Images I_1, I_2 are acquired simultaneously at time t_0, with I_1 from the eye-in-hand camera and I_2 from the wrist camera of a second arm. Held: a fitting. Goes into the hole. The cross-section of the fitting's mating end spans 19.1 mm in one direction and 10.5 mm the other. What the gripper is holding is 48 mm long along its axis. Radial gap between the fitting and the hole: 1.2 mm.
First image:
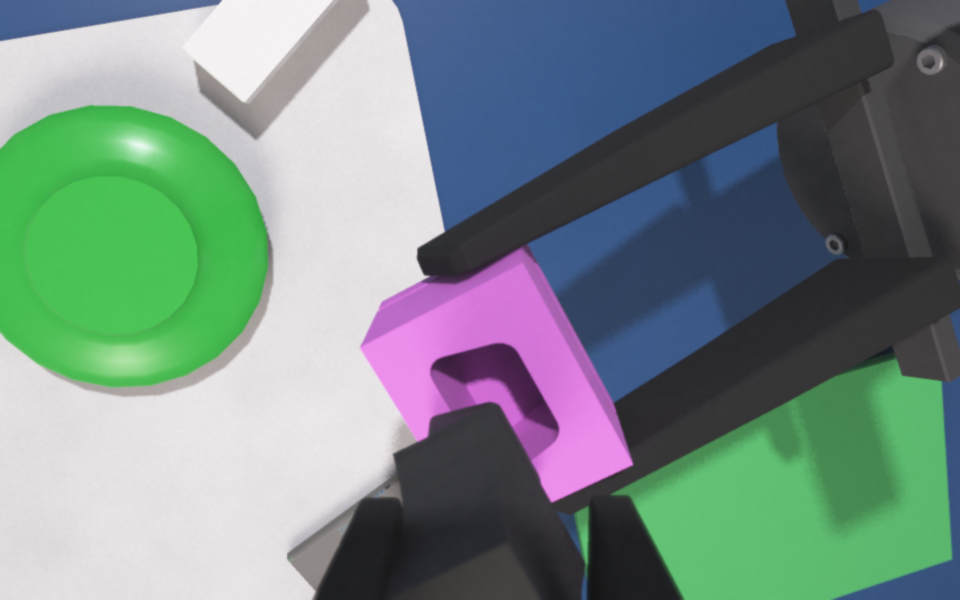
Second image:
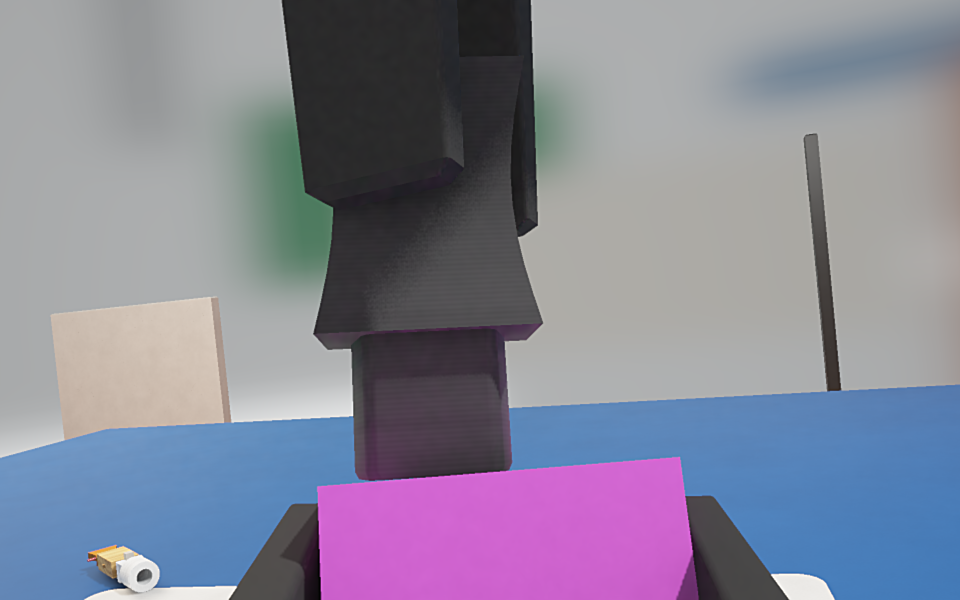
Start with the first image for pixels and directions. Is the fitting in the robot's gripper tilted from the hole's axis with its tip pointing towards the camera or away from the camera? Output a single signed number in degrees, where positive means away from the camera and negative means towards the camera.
2

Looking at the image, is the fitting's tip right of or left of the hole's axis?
Left

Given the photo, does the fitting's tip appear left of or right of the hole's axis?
Left

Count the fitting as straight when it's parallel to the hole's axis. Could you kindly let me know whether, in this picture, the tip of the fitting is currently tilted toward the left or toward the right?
The tip is tilted toward the left.

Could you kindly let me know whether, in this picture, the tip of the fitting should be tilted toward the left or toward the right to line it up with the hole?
The tip should be tilted toward the right.

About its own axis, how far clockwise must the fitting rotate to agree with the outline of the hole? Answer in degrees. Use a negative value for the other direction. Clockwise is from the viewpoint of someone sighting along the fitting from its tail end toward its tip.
-1

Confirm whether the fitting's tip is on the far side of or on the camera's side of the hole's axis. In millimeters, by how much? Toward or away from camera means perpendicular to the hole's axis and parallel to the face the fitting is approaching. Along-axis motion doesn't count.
Far side, 7 mm

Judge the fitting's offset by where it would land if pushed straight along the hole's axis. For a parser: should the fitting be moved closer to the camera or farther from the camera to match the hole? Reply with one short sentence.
It should be moved closer to the camera.
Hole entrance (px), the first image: (498,407)
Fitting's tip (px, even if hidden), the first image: (488,454)
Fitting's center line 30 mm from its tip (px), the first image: (494,571)
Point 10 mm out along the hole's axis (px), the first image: (498,438)
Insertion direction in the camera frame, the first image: [0.02, -0.29, 0.96]
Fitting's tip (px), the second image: (435,475)
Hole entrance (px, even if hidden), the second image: (489,474)
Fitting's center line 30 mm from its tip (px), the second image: (423,225)
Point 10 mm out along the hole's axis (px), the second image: (482,385)
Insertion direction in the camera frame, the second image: [0.08, 0.97, -0.22]
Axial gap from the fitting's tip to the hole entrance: 0 mm
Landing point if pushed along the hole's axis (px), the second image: (435,479)
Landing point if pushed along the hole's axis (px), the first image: (488,453)
